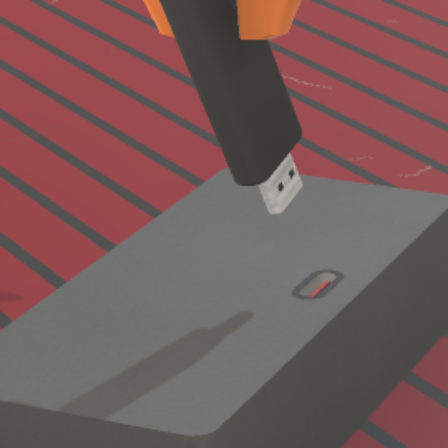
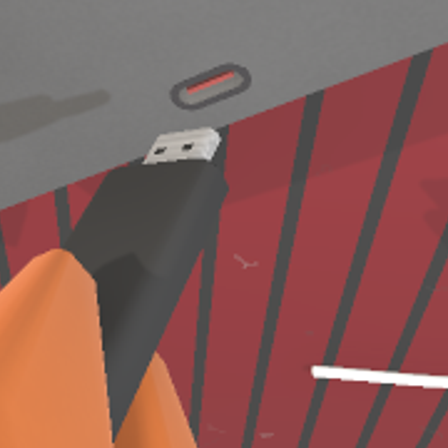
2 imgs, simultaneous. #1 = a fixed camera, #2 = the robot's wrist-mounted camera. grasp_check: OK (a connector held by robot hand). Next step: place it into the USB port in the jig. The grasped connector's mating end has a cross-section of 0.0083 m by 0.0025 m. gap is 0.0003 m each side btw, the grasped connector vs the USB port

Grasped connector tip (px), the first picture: [286, 199]
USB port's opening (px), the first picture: [318, 284]
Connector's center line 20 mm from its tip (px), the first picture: [238, 80]
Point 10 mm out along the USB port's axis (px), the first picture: [314, 222]
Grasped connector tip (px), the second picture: [188, 138]
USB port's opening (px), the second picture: [210, 87]
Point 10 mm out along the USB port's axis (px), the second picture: [207, 144]
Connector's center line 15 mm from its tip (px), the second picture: [138, 232]
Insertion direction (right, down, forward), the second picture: [0.12, -0.70, 0.71]
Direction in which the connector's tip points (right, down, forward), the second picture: [0.42, -0.62, 0.67]
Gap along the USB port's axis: 12.8 mm
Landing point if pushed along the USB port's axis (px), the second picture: [193, 64]
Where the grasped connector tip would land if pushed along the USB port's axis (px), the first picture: [291, 279]

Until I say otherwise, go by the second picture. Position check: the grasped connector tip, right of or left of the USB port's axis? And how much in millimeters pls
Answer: 2.3 mm left

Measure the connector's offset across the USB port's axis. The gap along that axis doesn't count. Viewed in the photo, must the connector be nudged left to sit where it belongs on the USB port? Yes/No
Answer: No

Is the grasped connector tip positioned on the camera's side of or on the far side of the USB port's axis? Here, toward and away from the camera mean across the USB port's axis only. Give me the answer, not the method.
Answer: Camera's side

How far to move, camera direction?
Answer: 3.9 mm away from the camera.

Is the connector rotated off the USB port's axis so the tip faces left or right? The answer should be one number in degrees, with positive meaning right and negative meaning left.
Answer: 18

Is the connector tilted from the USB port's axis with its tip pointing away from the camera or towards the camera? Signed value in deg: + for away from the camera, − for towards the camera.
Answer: 3
